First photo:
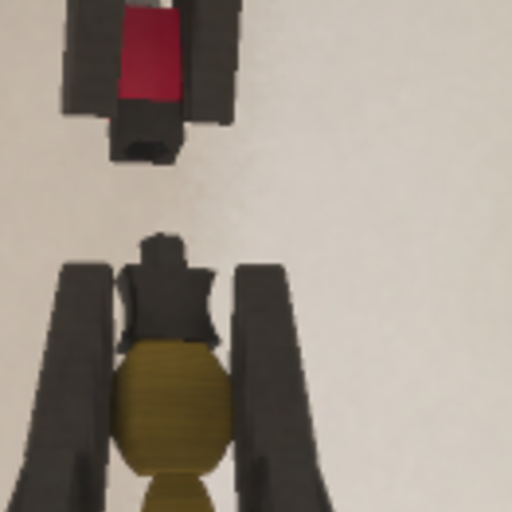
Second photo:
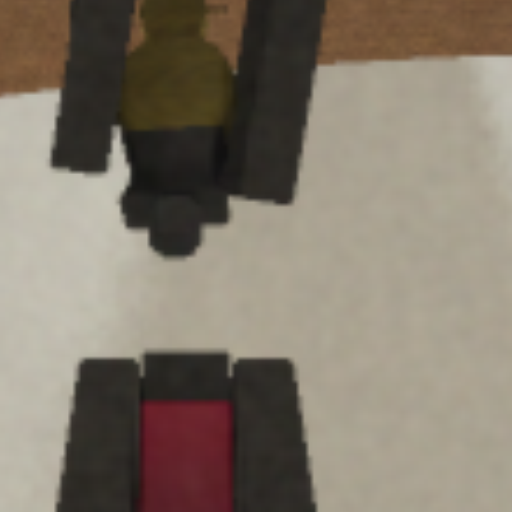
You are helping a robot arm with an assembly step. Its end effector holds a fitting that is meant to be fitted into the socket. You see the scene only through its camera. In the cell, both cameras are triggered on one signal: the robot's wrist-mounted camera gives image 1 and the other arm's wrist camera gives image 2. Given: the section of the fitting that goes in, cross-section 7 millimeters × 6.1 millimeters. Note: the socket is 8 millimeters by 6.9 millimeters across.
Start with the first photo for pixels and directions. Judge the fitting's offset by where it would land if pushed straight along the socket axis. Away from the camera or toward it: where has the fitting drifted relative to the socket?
Toward it
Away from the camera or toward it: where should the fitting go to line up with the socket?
Away from it
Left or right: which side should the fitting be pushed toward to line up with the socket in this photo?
left
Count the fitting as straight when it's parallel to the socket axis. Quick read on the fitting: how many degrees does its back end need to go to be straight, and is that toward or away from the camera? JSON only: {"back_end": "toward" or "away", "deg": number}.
{"back_end": "away", "deg": 3.5}
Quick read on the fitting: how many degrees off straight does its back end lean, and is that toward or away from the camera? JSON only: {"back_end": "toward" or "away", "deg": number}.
{"back_end": "toward", "deg": 3.5}
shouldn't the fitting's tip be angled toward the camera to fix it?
yes
